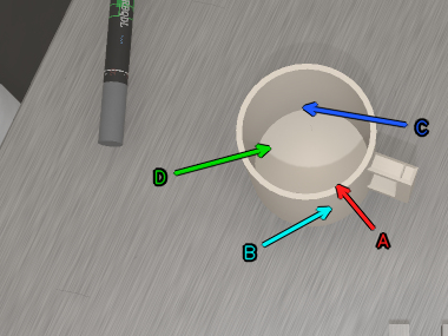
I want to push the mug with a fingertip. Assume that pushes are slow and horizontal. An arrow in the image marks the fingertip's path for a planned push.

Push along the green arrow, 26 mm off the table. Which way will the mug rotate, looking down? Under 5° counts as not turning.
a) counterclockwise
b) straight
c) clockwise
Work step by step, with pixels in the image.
The push goes from [176, 173] to [268, 148].
In the image, it goes mostly right.
The center of mass is at [318, 155]. Projected to the push's height, it's at [319, 159].
The push's line passes above the center of mass.
Pushing right, above the center of mass, turns it clockwise.
Answer: c
